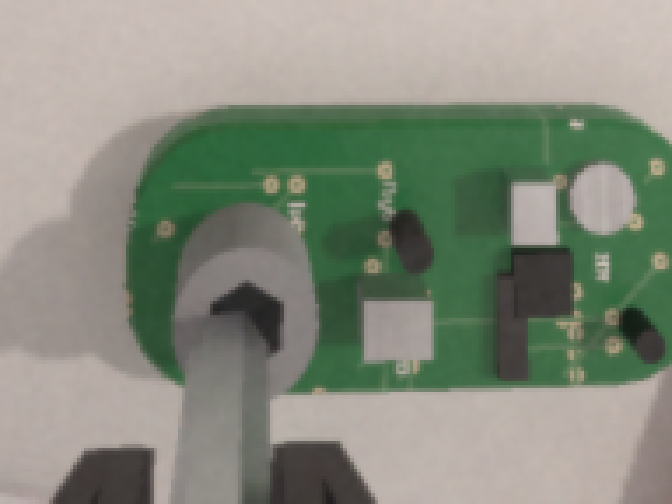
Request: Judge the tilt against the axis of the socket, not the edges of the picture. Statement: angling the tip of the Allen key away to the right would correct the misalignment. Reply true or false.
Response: false
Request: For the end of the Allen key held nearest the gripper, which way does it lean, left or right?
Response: left
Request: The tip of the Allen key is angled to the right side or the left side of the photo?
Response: It is angled to the right side.
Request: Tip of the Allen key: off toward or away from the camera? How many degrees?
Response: Away, 2°
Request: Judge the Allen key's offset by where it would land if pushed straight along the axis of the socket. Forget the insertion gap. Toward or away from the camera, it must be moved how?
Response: Toward the camera
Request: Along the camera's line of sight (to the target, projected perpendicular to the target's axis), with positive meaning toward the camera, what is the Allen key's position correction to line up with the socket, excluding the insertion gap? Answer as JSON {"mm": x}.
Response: {"mm": 2}
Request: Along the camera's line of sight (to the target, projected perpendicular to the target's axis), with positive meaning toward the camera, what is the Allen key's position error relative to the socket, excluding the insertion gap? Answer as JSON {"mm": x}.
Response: {"mm": -2}
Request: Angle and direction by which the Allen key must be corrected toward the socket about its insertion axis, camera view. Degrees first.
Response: 22° counterclockwise
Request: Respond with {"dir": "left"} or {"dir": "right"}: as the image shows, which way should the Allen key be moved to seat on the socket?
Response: {"dir": "right"}
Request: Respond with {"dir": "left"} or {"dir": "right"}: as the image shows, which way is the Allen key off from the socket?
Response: {"dir": "left"}
